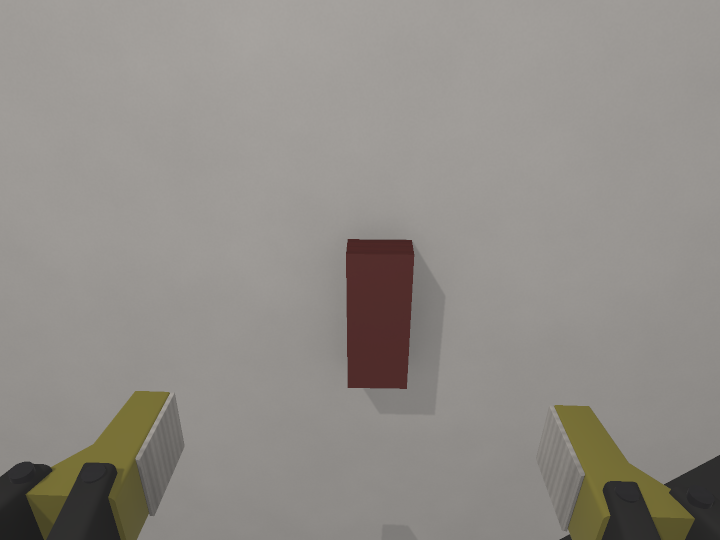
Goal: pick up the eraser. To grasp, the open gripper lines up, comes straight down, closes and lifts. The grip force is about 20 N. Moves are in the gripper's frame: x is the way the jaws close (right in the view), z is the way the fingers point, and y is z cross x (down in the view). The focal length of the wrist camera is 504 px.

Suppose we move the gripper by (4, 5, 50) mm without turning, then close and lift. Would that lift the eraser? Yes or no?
No
